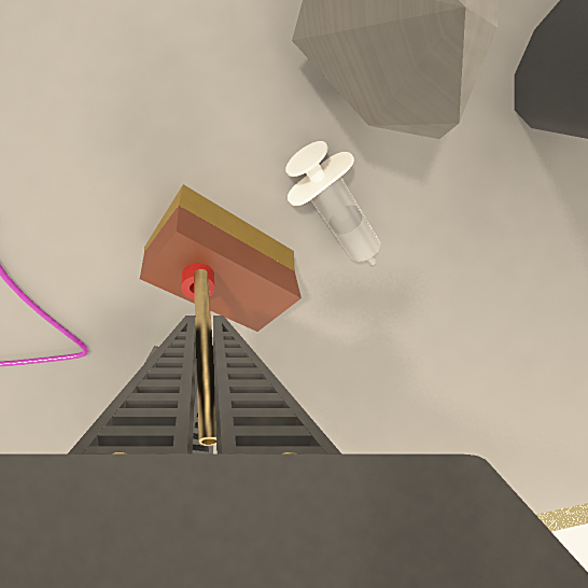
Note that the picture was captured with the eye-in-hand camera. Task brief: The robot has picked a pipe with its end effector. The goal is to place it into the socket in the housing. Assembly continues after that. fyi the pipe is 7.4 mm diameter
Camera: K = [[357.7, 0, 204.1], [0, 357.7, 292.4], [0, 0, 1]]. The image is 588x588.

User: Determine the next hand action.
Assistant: Swing the pipe's back end 2° to the left, pivoting on its leading end. Move the pipe 1.4 mm to the left and 12.2 mm away from the viewer. Then push it straight in.
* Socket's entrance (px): (197, 288)
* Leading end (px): (200, 274)
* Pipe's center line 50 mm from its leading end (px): (204, 355)
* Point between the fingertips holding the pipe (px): (204, 332)
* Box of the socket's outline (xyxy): [189, 282, 206, 293]
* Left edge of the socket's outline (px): (189, 288)
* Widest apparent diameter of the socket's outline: 17 px
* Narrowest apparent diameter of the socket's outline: 12 px
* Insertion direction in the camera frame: [0.00, -0.73, 0.68]
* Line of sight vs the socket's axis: 46°
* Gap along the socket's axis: 1.9 mm
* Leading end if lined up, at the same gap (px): (197, 290)
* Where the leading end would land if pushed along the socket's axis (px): (200, 271)
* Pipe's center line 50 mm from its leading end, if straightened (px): (200, 356)
